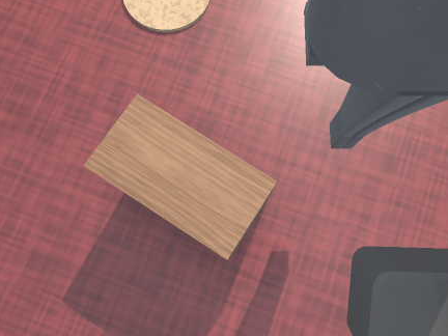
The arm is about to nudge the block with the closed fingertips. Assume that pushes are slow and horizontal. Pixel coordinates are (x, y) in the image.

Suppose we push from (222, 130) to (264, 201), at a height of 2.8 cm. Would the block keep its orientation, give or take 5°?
No

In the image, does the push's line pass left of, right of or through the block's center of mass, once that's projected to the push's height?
Right of it

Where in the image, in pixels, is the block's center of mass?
(189, 185)

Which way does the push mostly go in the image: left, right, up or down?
down
